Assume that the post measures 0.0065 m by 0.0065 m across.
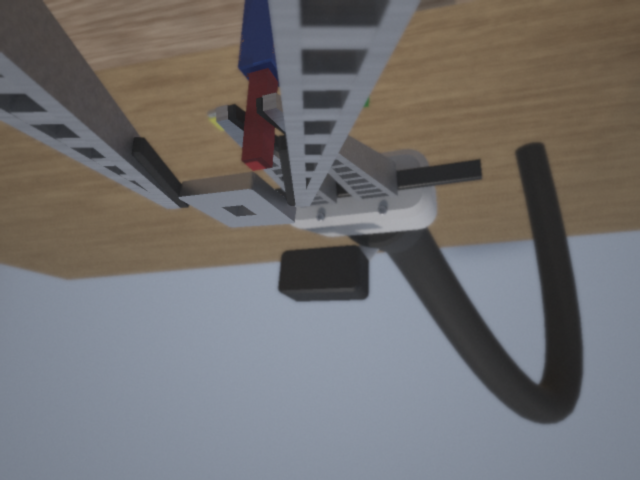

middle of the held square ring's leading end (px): (242, 195)
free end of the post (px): (257, 164)
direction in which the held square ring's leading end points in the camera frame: [0.09, -0.95, 0.30]
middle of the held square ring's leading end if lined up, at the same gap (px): (254, 193)
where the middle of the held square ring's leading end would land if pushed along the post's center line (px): (244, 166)
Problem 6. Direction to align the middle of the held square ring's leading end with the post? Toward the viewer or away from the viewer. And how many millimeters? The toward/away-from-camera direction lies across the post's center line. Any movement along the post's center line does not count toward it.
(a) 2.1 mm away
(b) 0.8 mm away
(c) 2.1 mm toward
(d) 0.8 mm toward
c
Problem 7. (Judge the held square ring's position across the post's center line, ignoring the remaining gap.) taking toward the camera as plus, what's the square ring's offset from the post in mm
-2.1 mm
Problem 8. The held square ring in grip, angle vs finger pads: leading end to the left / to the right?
right
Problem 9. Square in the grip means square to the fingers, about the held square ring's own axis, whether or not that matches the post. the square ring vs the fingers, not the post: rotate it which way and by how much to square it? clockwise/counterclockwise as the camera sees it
clockwise, 25°
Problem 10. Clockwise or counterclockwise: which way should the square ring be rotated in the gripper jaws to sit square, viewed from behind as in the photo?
Clockwise
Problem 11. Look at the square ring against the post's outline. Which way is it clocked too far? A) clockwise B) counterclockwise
B
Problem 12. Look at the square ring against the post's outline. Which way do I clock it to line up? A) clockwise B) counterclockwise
A
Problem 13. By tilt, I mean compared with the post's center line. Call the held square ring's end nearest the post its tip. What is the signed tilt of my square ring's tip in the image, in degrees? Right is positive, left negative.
4°
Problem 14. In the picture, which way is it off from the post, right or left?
left
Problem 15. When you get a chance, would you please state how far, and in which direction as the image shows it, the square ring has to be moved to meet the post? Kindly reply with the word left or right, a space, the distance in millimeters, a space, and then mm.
right 3.4 mm
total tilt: 4°
